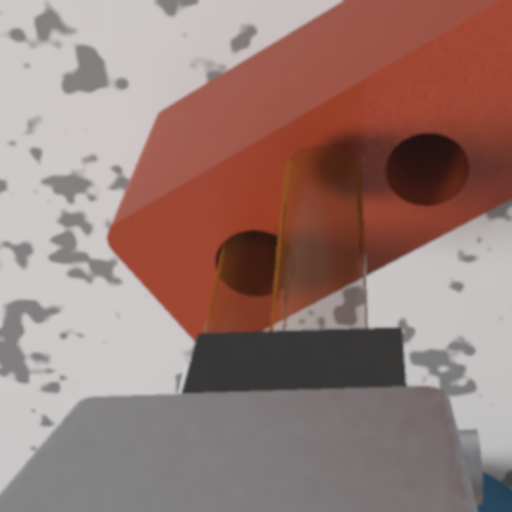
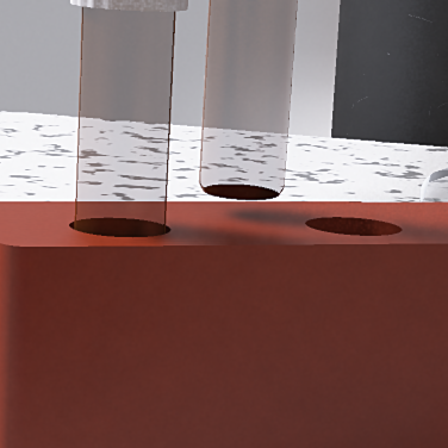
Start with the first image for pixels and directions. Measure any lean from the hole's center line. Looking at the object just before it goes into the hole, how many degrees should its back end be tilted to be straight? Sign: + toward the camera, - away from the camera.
+2°
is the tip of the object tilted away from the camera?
no
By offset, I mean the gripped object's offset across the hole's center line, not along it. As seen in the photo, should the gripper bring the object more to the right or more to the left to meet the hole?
It should bring it more to the right.
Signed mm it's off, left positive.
16 mm
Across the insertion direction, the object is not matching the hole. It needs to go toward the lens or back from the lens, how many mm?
Back from the lens, 2 mm.
